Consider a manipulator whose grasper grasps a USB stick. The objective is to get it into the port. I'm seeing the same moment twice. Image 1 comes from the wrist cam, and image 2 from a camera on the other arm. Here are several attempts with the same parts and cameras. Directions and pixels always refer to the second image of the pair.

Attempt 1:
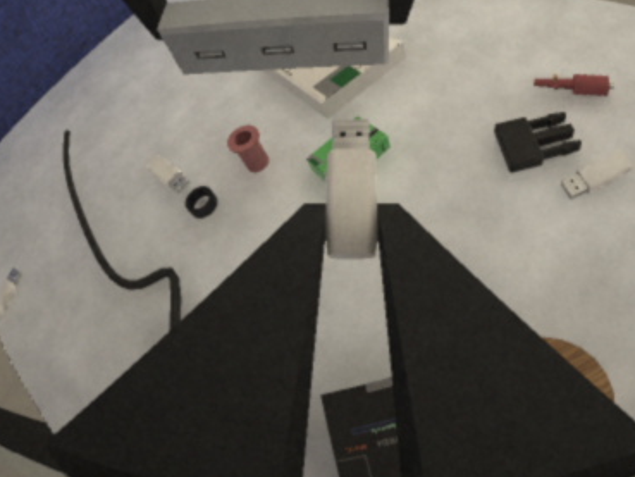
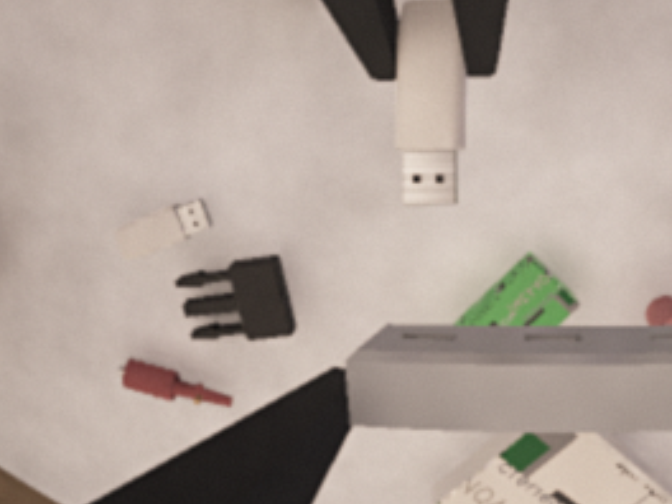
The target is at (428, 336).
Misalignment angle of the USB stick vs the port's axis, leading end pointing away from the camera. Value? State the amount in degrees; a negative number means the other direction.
-1

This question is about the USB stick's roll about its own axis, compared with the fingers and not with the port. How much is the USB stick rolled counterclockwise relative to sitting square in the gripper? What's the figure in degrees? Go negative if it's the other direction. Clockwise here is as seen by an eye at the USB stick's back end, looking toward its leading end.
2

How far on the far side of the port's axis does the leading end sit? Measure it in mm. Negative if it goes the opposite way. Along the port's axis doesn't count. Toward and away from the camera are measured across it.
6

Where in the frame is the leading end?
(430, 204)

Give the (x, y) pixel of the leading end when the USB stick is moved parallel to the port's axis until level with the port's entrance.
(433, 329)

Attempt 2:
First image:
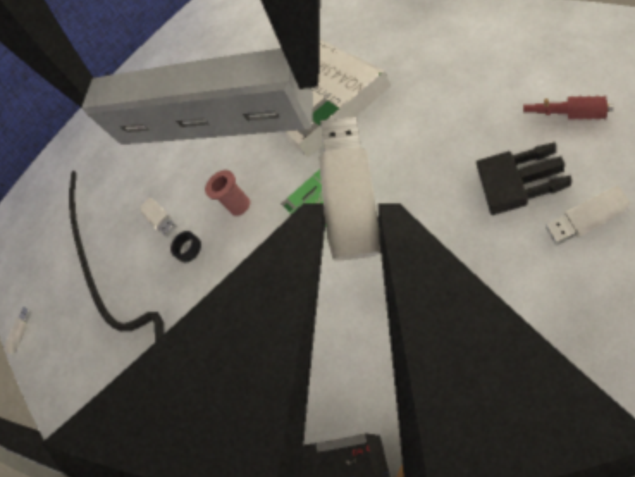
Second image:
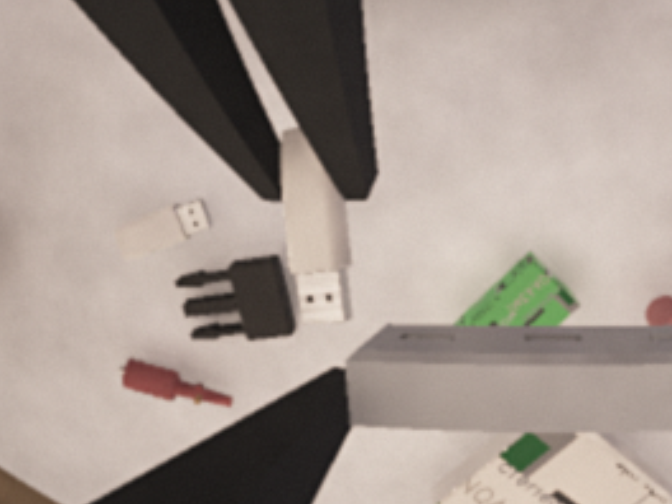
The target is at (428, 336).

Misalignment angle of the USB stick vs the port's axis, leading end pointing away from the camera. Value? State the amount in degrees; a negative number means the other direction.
-7

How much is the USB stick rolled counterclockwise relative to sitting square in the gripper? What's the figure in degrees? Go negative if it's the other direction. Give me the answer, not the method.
0

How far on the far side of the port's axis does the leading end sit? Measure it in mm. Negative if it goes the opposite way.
13

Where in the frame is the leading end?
(327, 321)

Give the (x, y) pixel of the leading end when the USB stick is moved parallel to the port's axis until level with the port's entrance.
(327, 326)

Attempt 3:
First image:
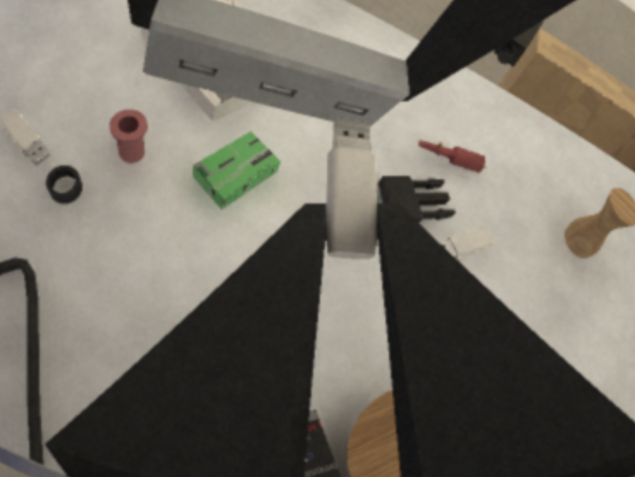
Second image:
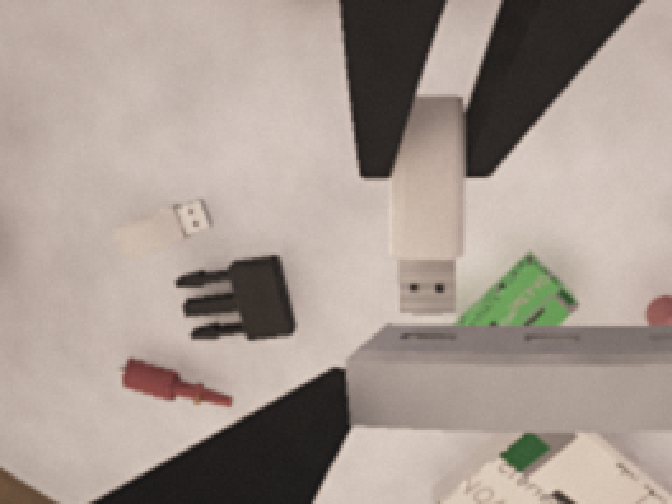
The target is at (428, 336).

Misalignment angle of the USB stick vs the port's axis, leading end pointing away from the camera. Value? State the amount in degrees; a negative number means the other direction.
3

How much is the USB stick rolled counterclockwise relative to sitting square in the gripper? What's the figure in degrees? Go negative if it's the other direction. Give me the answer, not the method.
-18

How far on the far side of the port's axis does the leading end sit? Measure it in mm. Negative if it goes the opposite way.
0

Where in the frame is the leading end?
(427, 311)

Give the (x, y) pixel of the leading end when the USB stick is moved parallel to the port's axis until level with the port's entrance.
(428, 336)

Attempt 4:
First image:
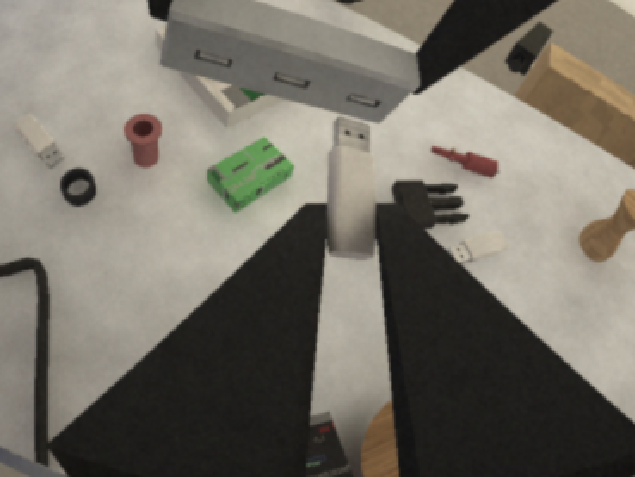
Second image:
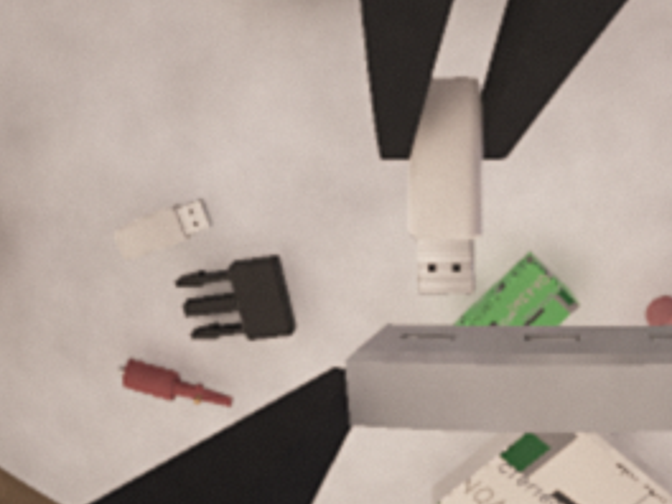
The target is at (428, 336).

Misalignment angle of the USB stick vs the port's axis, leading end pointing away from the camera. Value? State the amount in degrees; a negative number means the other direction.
0

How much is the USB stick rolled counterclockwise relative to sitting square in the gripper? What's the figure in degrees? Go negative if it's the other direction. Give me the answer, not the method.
-29

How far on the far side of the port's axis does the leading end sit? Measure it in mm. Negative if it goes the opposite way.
1

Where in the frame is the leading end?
(447, 292)

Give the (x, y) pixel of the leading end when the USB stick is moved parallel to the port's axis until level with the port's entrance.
(448, 335)

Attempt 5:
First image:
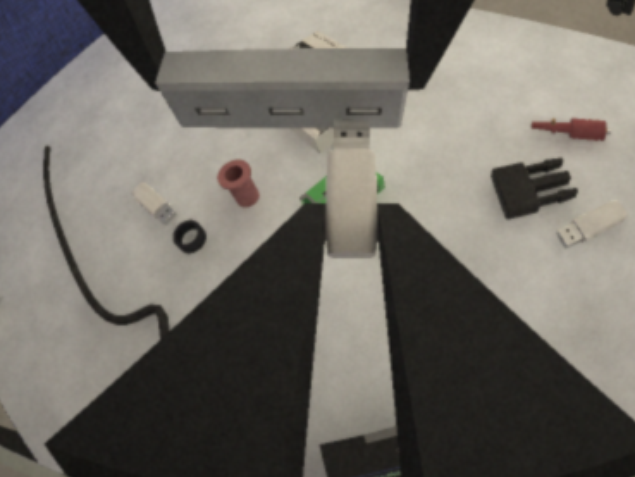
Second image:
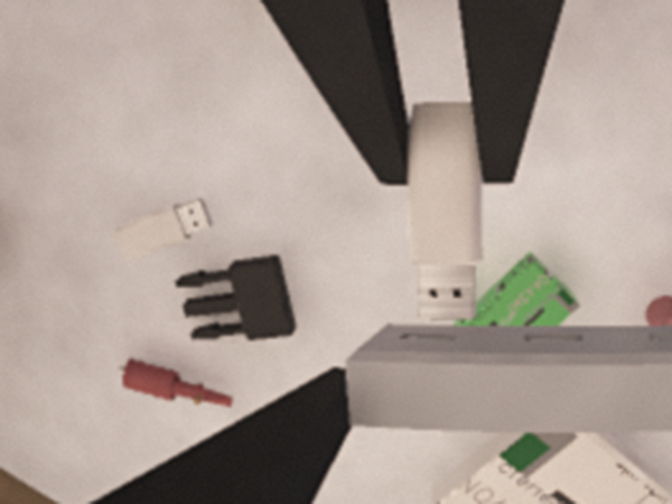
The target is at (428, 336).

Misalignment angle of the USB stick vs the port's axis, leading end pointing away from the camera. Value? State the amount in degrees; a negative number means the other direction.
0

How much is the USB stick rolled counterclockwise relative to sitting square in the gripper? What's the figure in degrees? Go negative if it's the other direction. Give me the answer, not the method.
-2

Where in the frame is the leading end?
(447, 317)

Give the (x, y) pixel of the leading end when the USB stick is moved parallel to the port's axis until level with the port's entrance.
(448, 336)
